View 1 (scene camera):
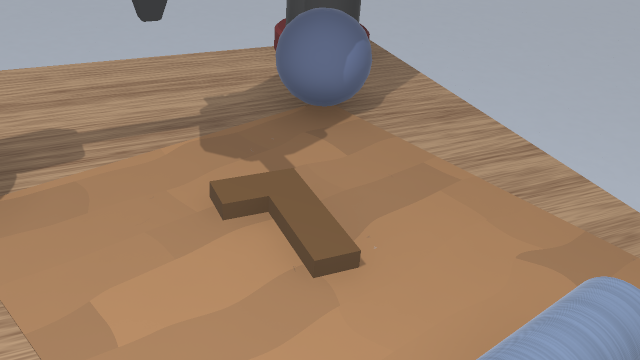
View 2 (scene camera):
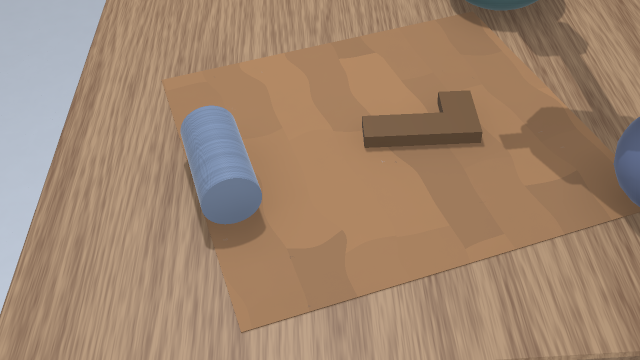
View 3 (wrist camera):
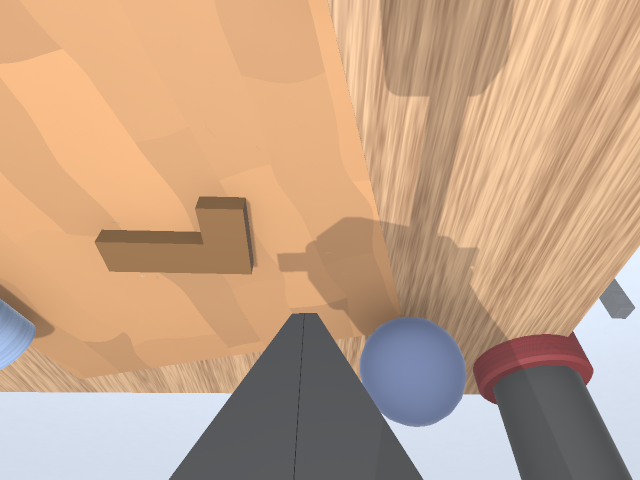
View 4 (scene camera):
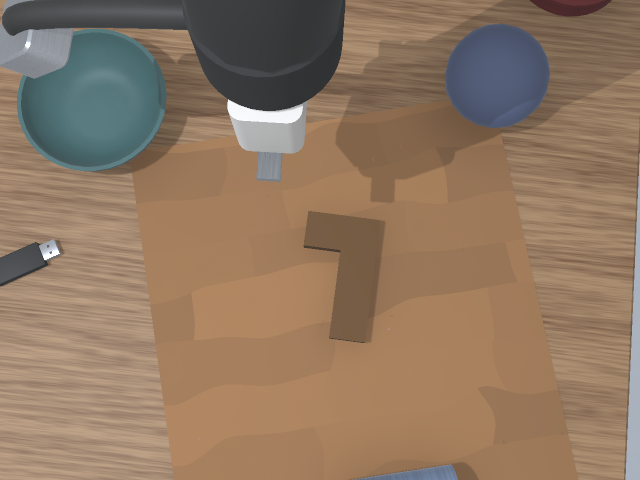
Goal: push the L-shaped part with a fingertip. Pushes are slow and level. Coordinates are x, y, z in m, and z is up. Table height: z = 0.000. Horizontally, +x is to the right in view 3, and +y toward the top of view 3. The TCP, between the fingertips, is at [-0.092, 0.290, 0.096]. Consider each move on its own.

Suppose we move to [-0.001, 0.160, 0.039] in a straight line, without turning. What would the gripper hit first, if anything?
The ball

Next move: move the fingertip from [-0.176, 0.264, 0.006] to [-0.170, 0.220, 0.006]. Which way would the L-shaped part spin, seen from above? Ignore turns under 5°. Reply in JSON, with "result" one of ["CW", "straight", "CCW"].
{"result": "CCW"}

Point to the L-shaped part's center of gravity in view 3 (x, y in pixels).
[188, 245]

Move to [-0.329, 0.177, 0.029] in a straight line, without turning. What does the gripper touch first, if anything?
The rod

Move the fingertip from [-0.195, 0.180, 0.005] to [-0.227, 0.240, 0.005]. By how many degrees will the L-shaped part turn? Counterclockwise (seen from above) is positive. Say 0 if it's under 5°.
-21

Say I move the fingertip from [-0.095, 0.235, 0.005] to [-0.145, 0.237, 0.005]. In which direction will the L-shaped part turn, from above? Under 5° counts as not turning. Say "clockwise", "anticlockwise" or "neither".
neither

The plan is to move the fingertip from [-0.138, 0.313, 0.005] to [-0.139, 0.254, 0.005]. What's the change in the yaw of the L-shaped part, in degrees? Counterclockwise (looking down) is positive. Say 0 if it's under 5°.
-15

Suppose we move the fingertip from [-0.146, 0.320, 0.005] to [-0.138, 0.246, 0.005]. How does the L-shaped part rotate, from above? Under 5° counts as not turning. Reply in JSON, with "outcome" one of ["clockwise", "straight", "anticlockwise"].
{"outcome": "clockwise"}

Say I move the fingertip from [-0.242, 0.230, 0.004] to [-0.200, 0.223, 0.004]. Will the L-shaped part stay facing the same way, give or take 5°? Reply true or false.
false

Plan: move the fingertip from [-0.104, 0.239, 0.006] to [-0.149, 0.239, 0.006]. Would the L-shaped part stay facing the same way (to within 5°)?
Yes.

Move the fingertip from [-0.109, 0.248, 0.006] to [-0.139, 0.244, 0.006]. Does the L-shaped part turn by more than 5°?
No.

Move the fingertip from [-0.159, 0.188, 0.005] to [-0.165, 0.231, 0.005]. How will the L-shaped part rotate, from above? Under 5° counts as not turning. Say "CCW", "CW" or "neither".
neither

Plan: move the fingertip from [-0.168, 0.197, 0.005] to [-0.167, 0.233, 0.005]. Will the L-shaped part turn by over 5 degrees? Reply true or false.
false
